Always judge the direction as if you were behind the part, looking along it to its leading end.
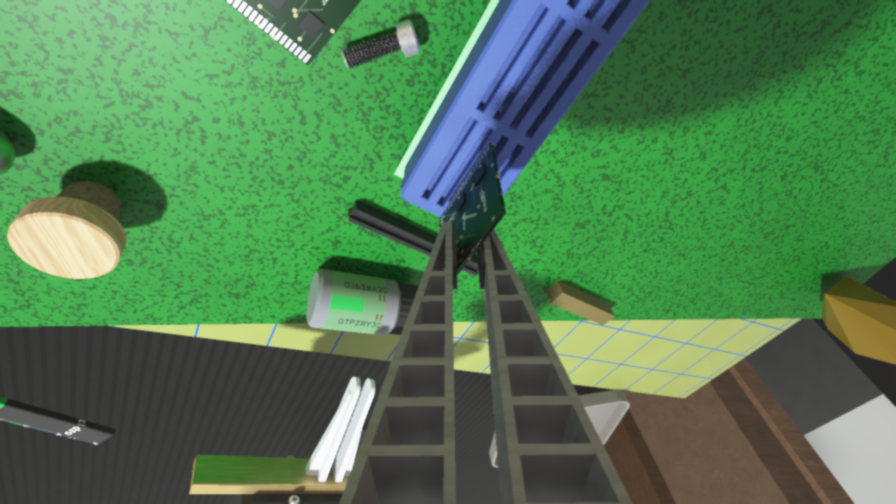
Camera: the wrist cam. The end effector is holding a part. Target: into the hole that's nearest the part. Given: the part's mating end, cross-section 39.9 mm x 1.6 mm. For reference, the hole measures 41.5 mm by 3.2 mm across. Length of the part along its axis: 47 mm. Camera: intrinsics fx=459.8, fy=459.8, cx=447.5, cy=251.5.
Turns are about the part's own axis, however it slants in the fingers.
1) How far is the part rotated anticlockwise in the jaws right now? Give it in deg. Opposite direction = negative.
-30
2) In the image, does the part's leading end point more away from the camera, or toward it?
away
